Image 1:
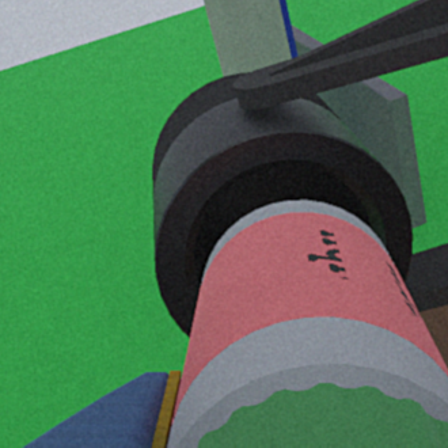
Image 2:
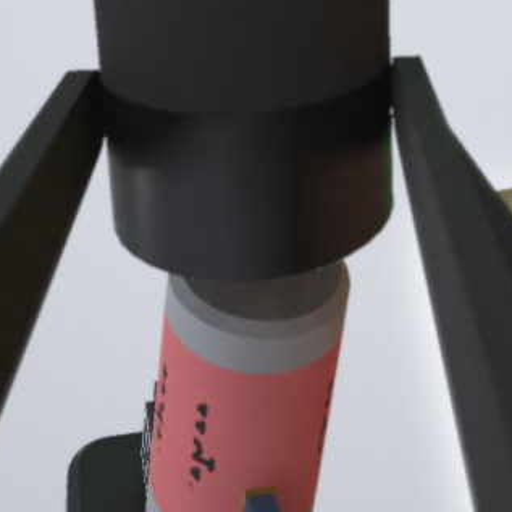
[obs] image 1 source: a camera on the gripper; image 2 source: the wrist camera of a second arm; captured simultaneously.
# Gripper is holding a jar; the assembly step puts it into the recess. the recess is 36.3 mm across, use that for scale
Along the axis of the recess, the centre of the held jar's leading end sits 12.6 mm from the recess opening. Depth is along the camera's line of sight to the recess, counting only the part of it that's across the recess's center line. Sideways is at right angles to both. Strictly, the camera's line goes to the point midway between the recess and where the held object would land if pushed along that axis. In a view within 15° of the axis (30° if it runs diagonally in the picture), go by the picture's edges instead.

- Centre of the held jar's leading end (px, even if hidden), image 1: [298, 290]
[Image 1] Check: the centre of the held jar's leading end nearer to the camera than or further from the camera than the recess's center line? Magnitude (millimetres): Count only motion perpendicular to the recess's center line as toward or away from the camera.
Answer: Further, 0.5 mm
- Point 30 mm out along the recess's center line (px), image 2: [262, 344]
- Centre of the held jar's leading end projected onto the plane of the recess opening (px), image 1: [286, 259]
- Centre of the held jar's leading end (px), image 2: [261, 262]
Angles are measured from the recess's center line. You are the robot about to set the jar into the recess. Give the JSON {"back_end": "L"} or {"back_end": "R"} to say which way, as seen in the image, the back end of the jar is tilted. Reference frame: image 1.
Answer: {"back_end": "L"}
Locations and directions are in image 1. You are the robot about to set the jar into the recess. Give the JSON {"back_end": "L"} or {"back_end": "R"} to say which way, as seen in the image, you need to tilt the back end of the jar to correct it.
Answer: {"back_end": "R"}
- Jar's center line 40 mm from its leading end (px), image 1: [314, 410]
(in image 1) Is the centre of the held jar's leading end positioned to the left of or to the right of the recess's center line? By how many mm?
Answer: Left, 0.3 mm
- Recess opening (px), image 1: [286, 256]
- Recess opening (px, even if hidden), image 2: [255, 202]
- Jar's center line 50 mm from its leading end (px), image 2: [235, 464]
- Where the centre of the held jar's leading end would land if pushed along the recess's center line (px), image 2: [258, 201]
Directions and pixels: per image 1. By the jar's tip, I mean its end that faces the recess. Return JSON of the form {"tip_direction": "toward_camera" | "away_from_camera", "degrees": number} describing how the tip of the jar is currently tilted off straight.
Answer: {"tip_direction": "away_from_camera", "degrees": 10}
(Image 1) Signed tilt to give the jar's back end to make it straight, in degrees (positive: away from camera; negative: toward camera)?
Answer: +10°
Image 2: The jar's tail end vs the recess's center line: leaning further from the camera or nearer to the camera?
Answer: Further
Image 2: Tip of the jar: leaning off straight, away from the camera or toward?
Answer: Toward
